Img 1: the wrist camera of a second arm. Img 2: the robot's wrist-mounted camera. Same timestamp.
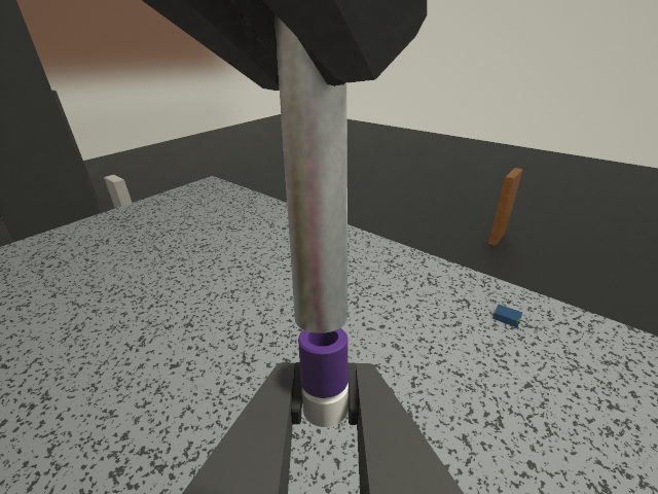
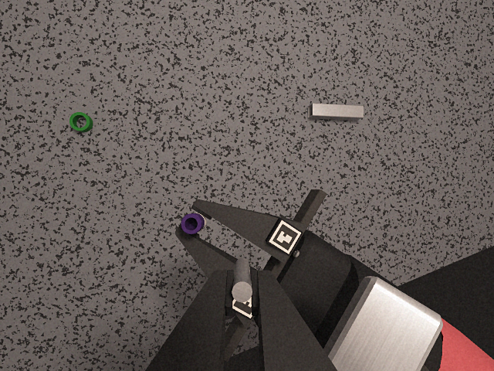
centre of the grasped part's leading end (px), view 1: (321, 317)
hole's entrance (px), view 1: (323, 336)
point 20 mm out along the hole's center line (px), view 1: (320, 259)
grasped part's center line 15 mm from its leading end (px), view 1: (317, 195)
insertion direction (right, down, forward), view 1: [0.02, 0.93, 0.37]
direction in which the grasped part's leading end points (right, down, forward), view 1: [0.02, 0.93, 0.37]
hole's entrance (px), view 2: (191, 224)
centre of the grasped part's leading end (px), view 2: (242, 264)
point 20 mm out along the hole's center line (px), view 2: (183, 226)
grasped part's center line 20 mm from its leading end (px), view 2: (242, 275)
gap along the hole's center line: 27 mm
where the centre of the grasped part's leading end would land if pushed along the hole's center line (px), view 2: (242, 254)
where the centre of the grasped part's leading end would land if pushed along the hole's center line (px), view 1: (327, 473)

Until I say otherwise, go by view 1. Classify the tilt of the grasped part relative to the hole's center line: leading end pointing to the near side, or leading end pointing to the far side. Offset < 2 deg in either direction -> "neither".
neither

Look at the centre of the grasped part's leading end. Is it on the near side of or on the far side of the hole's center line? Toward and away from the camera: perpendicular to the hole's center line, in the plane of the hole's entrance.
near side

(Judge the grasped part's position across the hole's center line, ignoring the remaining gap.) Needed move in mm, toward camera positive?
-34 mm

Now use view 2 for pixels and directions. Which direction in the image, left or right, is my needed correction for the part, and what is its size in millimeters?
Left, 29 mm
